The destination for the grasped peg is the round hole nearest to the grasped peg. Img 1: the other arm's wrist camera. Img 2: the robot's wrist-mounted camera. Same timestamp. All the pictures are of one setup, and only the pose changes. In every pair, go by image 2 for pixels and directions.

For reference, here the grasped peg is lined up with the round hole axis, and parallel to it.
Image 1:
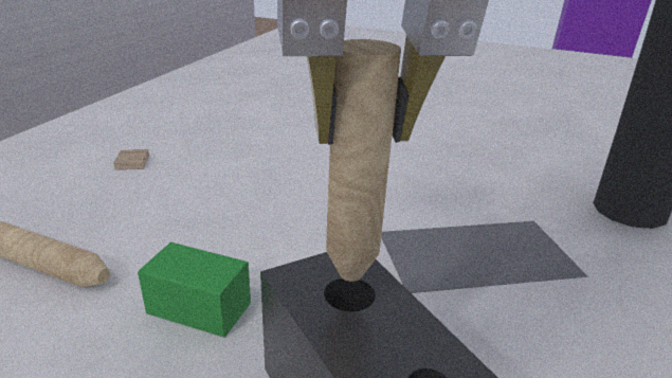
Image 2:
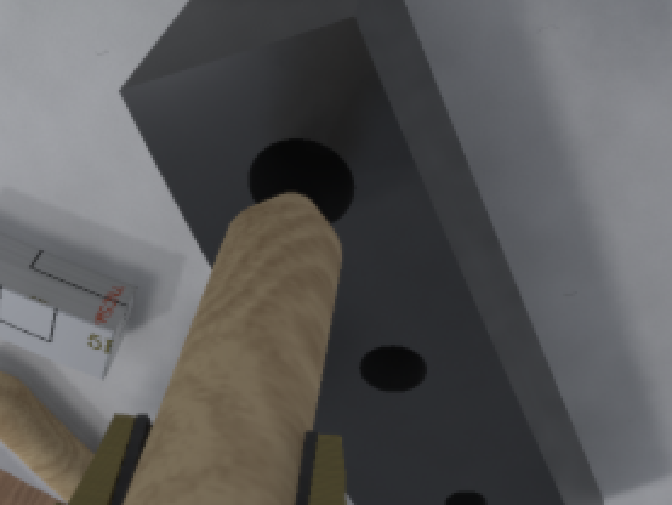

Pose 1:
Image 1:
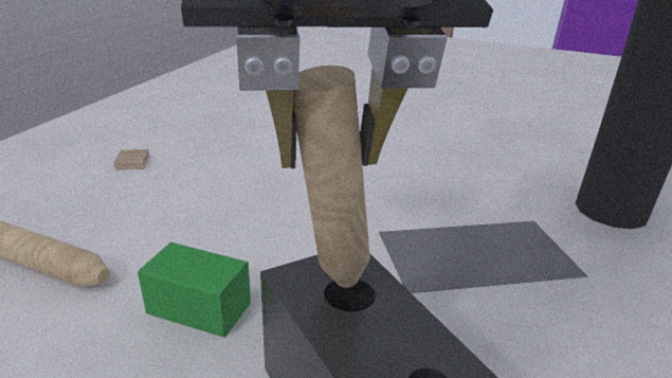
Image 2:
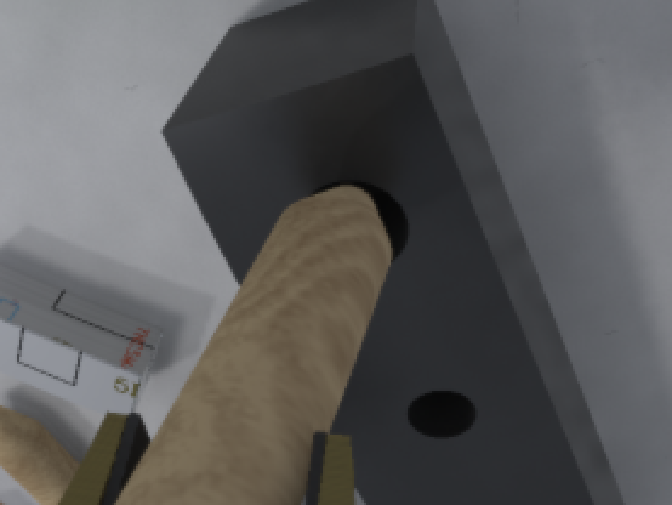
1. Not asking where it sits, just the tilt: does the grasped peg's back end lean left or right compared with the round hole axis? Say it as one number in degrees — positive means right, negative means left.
-8.2
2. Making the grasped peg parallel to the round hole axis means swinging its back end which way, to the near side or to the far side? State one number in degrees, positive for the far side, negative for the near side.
-6.0
